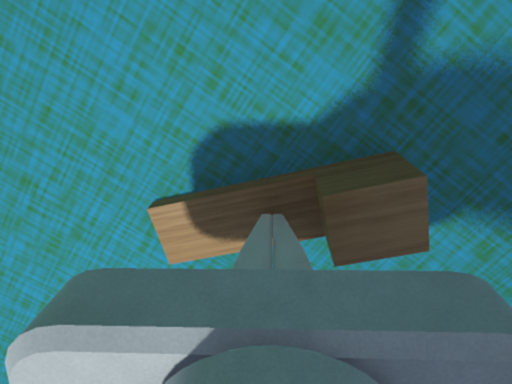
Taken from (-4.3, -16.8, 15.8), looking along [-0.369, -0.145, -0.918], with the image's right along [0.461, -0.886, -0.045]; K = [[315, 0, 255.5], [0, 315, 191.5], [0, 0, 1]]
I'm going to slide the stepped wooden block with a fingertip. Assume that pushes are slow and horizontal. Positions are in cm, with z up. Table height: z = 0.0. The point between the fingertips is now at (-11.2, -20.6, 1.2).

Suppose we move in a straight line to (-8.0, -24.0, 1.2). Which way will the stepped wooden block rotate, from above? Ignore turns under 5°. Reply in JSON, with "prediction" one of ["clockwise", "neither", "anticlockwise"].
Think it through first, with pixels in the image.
The push goes from (272, 219) to (363, 199).
In the image, it goes mostly right.
The center of mass is at (315, 211).
The push's line passes through the center of mass.
Pushing right, through the center of mass, slides it with almost no turn.
Answer: {"prediction": "neither"}

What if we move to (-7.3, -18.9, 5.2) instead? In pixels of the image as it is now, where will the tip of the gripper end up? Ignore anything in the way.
(281, 166)
